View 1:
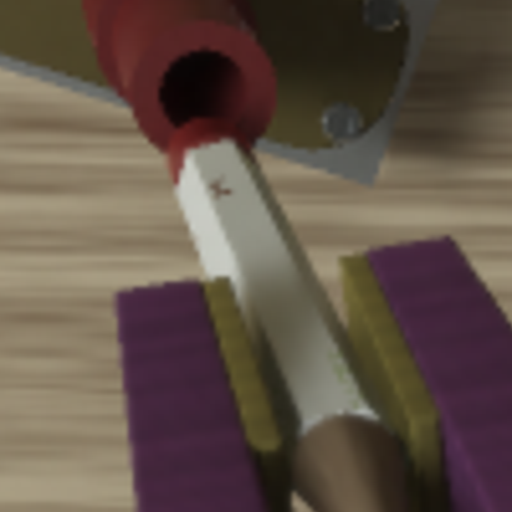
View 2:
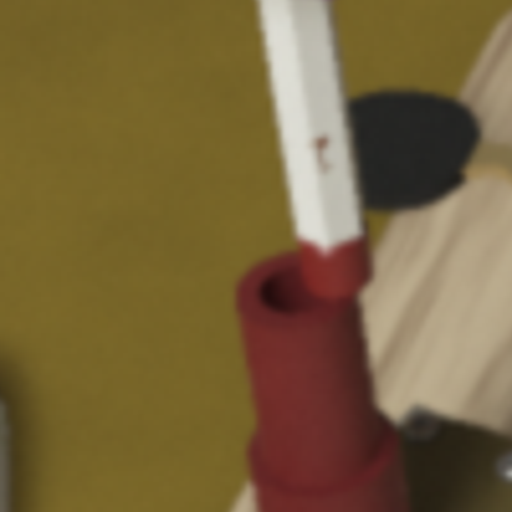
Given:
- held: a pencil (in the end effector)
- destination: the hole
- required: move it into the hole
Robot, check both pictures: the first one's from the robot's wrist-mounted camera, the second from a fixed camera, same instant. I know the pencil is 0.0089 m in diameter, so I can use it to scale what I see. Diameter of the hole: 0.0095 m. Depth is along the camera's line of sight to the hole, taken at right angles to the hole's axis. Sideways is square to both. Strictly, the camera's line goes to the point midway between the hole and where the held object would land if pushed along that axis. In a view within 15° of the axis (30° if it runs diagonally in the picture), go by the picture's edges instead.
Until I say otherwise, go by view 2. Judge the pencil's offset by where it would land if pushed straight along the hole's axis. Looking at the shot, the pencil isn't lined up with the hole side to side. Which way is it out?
Right
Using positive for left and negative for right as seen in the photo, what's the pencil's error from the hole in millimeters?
-5.6 mm
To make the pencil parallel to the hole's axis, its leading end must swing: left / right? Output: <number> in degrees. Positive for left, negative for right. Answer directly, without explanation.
0
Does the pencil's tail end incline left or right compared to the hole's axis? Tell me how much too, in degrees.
0°
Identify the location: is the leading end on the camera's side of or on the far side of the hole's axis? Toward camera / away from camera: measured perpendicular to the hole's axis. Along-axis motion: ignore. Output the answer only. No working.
camera's side
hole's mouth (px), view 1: (203, 93)
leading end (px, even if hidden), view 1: (207, 155)
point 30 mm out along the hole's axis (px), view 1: (245, 176)
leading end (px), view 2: (340, 281)
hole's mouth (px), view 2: (296, 289)
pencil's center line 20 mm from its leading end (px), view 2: (320, 154)
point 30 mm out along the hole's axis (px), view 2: (264, 97)
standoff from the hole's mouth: 2.1 mm
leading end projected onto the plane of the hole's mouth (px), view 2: (342, 294)
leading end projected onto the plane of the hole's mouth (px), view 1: (204, 149)
